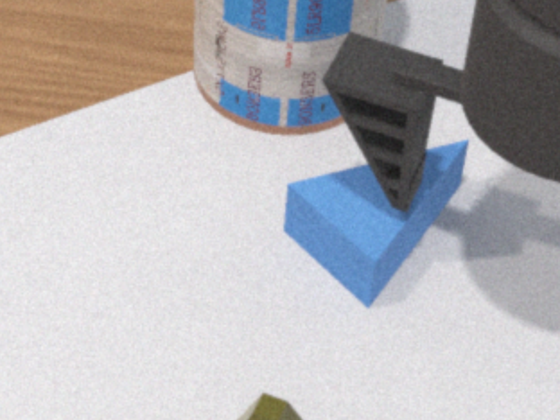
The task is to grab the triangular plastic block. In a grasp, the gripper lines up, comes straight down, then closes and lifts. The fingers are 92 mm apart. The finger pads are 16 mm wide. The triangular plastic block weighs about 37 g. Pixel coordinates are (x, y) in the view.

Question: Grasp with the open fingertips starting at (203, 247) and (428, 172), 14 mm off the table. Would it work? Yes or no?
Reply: No
